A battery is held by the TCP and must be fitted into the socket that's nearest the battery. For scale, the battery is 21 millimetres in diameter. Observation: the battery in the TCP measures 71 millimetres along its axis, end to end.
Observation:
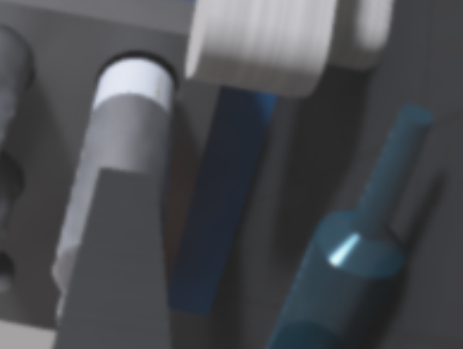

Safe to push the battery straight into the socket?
Yes. It's lined up and straight, so push it straight in.
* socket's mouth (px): (138, 89)
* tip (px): (136, 93)
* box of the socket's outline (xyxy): [99, 53, 178, 122]
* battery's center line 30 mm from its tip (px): (125, 158)
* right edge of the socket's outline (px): (178, 95)
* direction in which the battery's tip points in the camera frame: [0.05, -0.48, 0.87]
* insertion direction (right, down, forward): [0.05, -0.48, 0.88]
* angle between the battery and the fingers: 1.9 degrees
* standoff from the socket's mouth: 2 mm
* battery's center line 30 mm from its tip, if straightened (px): (126, 158)
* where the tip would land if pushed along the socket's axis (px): (137, 89)
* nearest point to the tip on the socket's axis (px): (138, 92)
